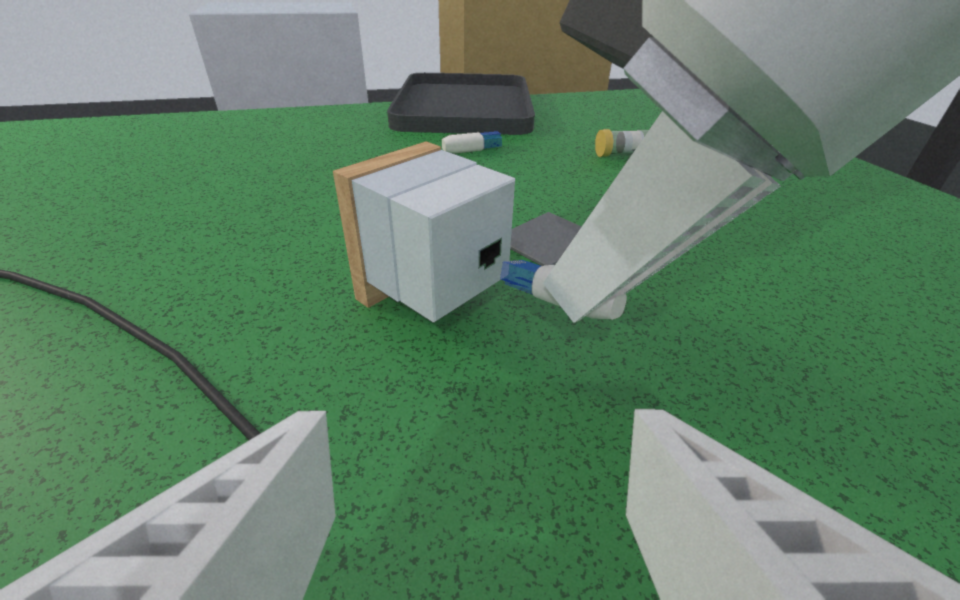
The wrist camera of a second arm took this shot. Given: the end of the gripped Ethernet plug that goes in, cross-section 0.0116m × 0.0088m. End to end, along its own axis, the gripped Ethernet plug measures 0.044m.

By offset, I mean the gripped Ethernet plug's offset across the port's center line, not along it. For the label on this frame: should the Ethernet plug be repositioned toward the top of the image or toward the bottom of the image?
Top
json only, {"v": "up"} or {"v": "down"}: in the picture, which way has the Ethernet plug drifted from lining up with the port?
{"v": "down"}
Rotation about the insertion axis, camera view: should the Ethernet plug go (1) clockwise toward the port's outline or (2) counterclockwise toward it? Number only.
2
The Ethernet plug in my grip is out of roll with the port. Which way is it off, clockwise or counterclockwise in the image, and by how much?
Clockwise, by 20°.
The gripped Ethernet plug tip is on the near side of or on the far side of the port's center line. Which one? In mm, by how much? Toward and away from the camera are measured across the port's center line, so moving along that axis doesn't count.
far side, 2.8 mm
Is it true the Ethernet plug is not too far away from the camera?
No
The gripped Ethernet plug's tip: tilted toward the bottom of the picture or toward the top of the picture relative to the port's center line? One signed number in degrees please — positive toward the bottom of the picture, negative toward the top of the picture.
6
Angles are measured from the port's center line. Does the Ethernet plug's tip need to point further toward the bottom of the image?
No
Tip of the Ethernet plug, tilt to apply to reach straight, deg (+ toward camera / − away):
6°
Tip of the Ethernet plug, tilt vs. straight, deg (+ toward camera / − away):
-6°
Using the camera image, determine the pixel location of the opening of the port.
(490, 252)
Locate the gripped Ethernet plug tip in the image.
(510, 269)
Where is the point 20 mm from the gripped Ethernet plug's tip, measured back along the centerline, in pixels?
(555, 284)
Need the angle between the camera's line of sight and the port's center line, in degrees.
57 deg
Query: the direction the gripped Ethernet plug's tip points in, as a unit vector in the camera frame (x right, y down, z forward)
[-0.72, -0.31, 0.62]
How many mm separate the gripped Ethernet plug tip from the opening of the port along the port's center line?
9.6 mm
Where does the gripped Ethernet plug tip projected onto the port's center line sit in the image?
(509, 262)
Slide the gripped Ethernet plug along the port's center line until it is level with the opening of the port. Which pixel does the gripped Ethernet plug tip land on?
(491, 259)
